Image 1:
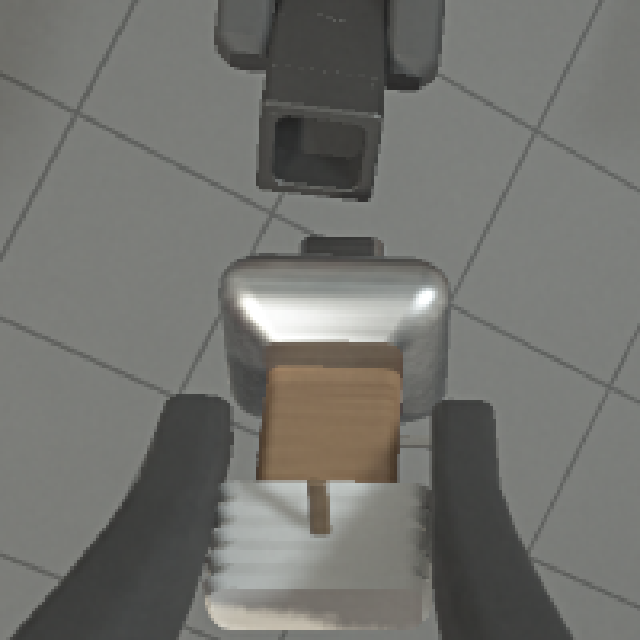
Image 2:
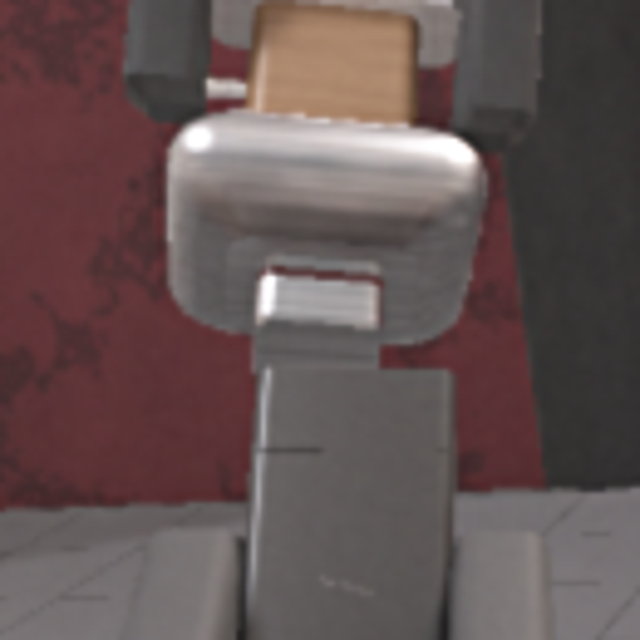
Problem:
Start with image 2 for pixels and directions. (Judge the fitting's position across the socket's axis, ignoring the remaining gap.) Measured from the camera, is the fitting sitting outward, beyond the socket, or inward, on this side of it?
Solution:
Outward
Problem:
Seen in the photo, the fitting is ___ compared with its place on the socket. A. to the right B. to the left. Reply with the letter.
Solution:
B
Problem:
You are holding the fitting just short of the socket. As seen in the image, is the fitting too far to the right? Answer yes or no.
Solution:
No
